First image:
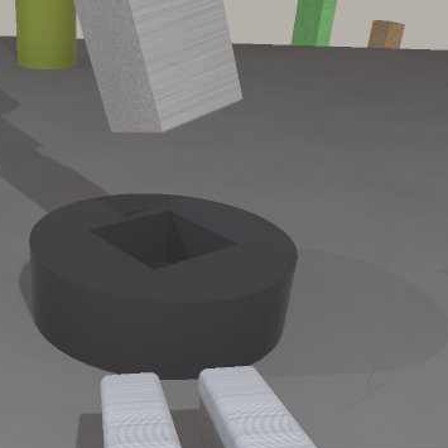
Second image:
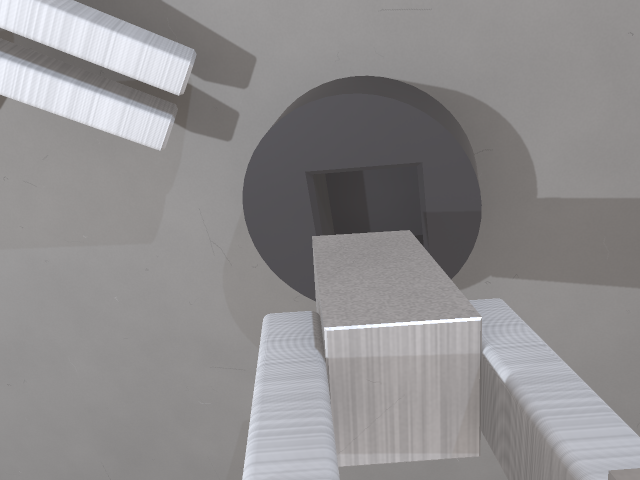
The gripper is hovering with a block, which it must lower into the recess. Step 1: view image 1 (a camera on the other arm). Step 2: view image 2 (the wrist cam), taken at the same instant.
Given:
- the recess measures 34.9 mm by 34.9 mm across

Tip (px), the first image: (174, 117)
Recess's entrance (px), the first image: (162, 232)
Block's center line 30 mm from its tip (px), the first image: (148, 7)
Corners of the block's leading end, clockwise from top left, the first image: (113, 133), (184, 104), (240, 100), (163, 133)
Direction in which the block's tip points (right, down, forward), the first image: [0.28, 0.87, 0.40]
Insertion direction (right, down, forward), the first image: [-0.03, 0.87, 0.49]
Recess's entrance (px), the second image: (369, 220)
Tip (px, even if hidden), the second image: (362, 279)
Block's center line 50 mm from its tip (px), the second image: (388, 350)
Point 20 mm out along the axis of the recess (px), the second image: (362, 248)
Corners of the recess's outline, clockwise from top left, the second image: (311, 176), (416, 168), (424, 262), (326, 266)
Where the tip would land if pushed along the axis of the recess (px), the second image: (374, 226)
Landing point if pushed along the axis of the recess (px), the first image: (165, 229)
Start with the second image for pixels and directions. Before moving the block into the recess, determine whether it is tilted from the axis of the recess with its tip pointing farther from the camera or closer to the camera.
Farther
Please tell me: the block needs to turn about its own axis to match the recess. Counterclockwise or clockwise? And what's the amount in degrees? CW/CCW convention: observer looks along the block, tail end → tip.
Counterclockwise, 5°
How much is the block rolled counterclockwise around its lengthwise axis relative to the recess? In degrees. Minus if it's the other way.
-5
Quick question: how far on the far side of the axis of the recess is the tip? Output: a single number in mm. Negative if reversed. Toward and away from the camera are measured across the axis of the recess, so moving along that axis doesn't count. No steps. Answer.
1.8
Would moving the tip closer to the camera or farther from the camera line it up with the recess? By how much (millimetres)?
Closer, 1.8 mm
